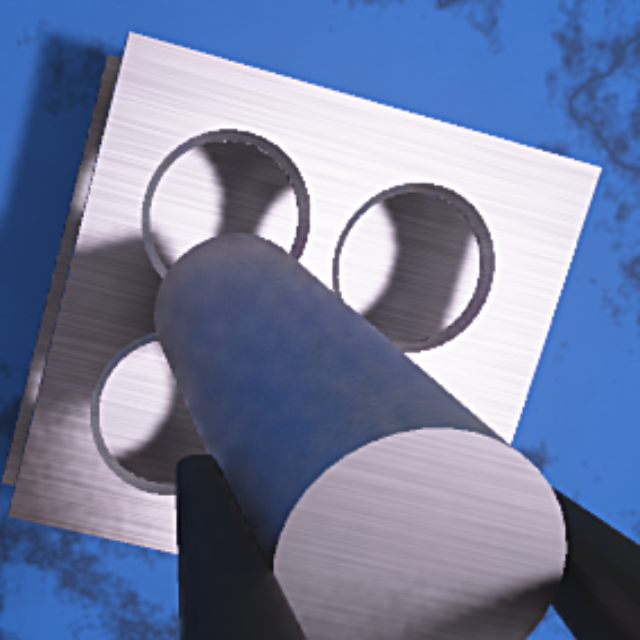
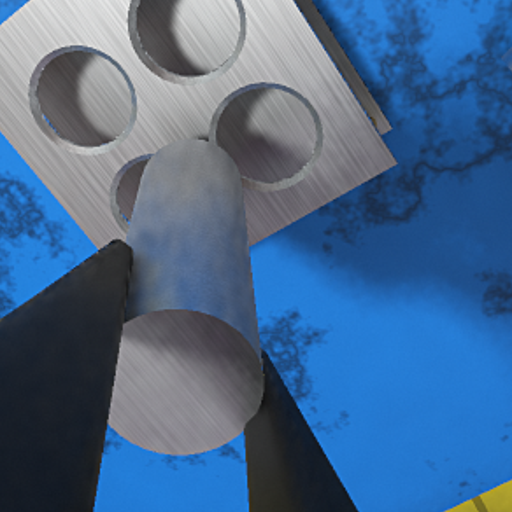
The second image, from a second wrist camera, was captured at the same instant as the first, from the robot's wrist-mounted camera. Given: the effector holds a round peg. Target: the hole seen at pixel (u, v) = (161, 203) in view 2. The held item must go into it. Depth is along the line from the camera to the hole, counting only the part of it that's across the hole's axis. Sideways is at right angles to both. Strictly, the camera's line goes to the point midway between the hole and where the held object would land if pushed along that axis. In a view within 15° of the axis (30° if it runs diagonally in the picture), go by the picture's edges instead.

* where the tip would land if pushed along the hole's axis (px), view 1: (216, 307)
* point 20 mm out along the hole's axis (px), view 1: (252, 219)
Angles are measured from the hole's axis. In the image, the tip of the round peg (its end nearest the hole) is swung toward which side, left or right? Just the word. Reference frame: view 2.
left
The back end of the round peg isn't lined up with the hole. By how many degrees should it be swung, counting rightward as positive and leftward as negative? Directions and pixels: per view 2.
-6°
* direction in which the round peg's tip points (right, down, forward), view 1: [-0.04, -0.36, 0.93]
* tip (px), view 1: (233, 312)
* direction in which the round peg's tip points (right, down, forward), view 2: [0.03, -0.42, 0.91]
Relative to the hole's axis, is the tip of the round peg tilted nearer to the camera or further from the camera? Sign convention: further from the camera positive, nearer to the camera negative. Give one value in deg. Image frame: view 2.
8
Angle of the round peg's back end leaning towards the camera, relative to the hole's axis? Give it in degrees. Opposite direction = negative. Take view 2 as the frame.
8
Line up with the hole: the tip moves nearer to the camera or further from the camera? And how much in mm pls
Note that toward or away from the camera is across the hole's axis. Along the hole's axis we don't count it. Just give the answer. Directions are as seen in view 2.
further, 16 mm
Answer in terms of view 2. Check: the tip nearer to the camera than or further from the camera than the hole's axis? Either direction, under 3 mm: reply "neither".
nearer
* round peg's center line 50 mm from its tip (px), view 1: (291, 393)
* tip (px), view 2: (191, 188)
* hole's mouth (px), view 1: (226, 219)
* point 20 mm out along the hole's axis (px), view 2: (148, 231)
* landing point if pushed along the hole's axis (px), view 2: (198, 170)
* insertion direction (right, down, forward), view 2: [0.17, -0.50, 0.85]
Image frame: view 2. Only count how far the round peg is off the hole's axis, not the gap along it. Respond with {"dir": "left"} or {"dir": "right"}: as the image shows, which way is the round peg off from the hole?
{"dir": "right"}
